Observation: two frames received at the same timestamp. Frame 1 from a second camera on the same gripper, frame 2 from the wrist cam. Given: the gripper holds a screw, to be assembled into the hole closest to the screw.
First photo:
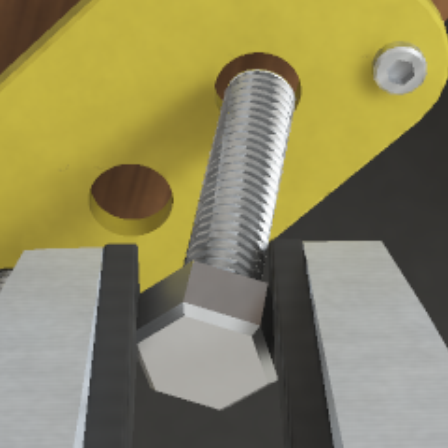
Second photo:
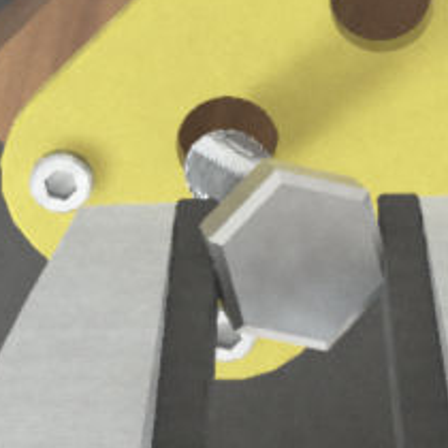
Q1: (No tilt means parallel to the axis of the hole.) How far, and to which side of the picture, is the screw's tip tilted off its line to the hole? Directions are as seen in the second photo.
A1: 9° to the left

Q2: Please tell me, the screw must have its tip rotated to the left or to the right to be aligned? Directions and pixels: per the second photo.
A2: To the right.

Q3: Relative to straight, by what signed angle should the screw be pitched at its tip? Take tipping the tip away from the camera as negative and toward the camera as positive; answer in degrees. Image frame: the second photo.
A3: +12°

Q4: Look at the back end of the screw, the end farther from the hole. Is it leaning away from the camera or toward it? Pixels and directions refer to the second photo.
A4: Toward it

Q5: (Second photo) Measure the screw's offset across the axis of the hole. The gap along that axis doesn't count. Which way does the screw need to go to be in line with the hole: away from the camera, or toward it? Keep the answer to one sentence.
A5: It needs to go toward the camera.
